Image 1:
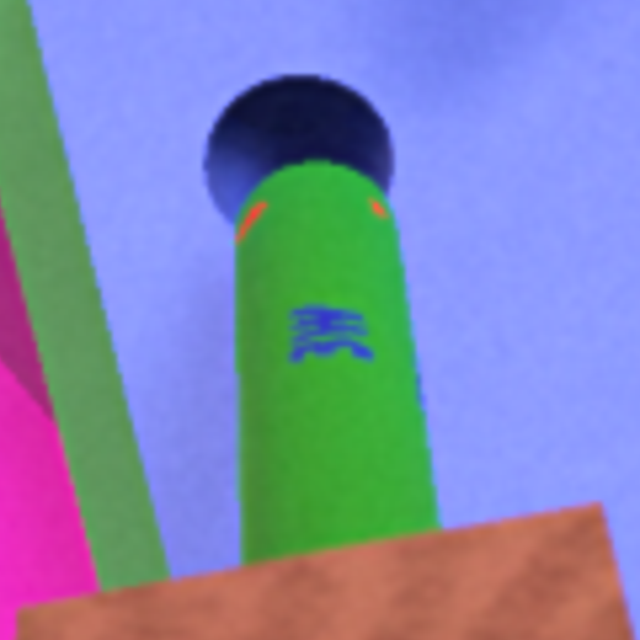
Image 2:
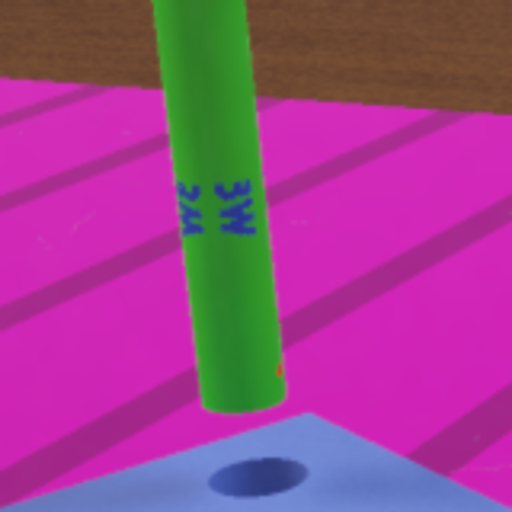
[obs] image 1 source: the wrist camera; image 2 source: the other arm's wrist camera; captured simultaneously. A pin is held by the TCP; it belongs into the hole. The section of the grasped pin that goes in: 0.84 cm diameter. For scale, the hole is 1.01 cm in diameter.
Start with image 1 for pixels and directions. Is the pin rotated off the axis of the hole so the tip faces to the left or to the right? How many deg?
0.4° right
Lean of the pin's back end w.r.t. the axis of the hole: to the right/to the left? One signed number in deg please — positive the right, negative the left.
-0.4
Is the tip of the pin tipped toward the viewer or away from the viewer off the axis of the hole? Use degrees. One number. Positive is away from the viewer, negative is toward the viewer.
+0.4
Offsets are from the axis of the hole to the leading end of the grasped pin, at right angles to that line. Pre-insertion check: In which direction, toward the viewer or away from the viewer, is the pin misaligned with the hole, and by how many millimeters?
Away from the viewer, 0.7 mm
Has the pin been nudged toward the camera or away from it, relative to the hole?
Away from it
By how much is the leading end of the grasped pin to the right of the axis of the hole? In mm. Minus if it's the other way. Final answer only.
+0.5
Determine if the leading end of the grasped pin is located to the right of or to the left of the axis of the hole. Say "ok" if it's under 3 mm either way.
ok
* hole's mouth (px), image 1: (299, 163)
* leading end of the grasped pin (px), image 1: (316, 240)
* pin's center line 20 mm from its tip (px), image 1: (330, 411)
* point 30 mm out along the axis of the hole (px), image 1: (323, 411)
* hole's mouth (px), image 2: (258, 477)
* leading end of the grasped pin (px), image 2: (244, 398)
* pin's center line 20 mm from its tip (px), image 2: (222, 203)
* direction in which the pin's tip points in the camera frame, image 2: [0.04, 0.93, 0.36]
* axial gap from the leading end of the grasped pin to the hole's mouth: 8.8 mm
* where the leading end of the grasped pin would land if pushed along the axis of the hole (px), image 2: (253, 480)
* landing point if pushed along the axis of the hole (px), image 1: (309, 175)
